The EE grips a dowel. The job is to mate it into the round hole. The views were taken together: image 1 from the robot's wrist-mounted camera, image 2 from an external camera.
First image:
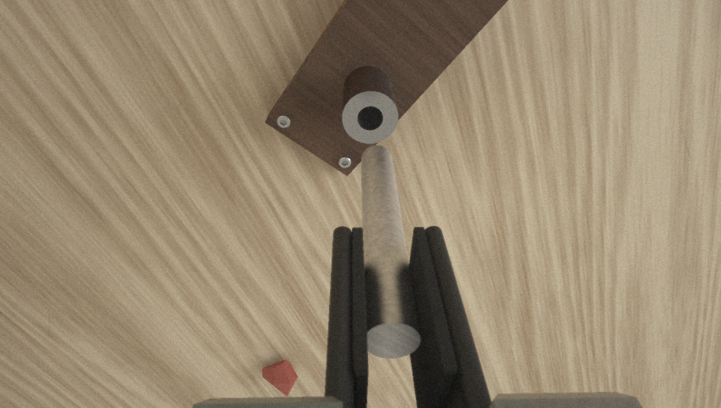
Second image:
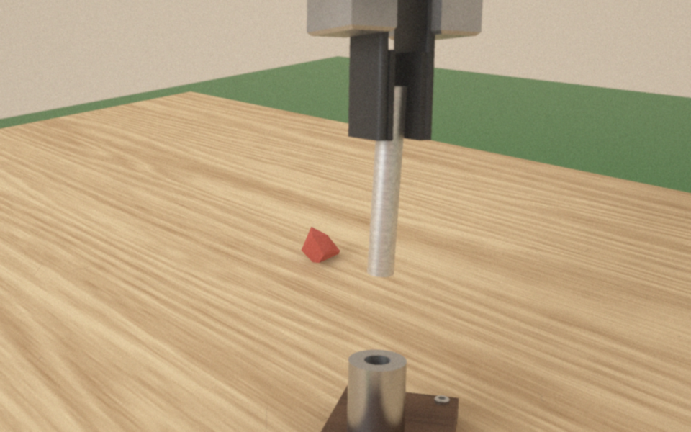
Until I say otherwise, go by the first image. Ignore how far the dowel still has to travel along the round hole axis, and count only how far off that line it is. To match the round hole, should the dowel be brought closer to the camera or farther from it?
Farther
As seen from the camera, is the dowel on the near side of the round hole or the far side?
near
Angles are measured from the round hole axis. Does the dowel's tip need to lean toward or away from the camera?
It needs to lean toward the camera.
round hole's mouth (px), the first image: (370, 118)
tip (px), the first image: (376, 159)
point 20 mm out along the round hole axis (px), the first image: (373, 148)
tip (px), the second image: (380, 273)
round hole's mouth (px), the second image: (377, 360)
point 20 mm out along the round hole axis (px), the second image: (379, 298)
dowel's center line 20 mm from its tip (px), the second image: (384, 208)
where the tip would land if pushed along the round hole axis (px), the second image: (378, 361)
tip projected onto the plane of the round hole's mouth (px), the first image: (371, 114)
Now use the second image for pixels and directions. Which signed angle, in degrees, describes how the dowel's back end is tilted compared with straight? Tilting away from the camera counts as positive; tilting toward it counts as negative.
-2°
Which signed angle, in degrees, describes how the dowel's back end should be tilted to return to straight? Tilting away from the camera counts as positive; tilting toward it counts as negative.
+2°
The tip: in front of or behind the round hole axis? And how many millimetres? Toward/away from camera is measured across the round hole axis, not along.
1.4 mm in front
